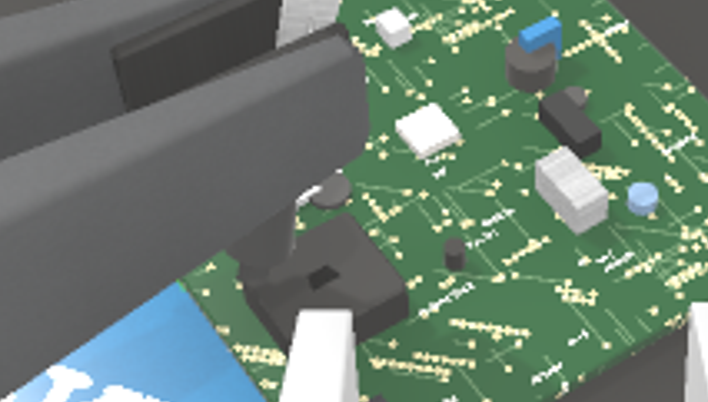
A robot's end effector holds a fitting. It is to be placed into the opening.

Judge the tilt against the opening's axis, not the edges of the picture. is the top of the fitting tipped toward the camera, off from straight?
no

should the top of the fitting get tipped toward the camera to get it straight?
yes

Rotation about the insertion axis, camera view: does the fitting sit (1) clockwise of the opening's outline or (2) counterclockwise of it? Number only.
1

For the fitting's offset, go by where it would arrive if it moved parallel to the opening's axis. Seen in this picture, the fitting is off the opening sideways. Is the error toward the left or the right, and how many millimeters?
Toward the left, 9.4 mm

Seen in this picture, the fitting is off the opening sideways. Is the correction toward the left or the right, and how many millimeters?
Toward the right, 9.4 mm

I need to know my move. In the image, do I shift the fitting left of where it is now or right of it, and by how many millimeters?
Right of it, 9.4 mm

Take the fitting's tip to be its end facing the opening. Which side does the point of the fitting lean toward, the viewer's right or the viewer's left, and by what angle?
The viewer's left, 18°
